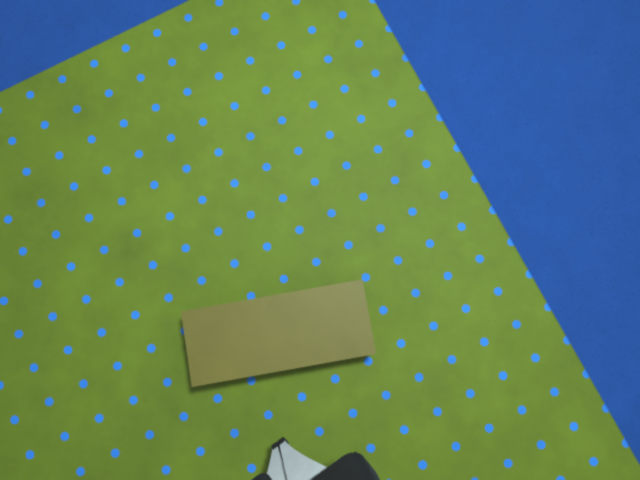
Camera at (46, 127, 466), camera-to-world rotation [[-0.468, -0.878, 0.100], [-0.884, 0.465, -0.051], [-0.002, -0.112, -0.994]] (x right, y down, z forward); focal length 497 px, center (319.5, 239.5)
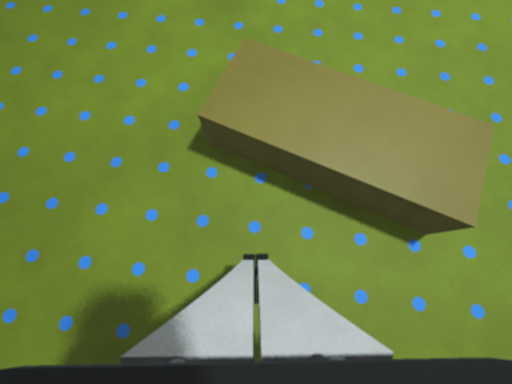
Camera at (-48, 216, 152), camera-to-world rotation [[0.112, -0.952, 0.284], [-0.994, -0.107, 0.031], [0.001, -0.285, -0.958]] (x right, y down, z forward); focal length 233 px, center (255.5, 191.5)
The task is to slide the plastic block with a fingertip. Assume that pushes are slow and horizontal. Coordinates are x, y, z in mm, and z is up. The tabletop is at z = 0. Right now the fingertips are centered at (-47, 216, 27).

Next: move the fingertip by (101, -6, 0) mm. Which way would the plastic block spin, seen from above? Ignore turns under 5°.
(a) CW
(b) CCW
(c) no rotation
a
